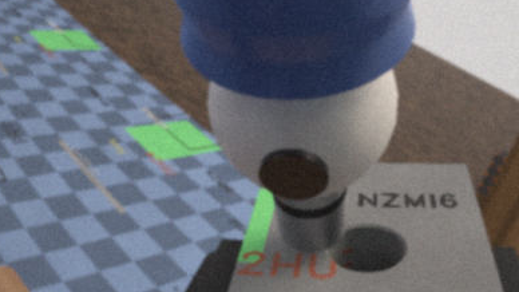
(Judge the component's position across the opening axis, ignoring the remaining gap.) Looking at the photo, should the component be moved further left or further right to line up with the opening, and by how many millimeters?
Further right, 8 mm

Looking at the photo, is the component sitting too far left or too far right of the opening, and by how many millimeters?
Too far left, 8 mm

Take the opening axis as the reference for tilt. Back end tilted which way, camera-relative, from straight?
Toward the camera.
